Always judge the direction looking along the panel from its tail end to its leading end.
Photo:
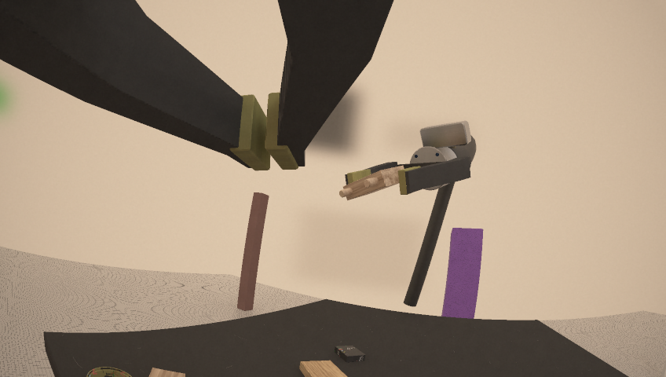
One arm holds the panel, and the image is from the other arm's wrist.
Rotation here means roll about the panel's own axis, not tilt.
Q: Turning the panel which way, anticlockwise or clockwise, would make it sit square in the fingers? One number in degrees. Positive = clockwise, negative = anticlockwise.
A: -16

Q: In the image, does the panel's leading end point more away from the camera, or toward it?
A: toward
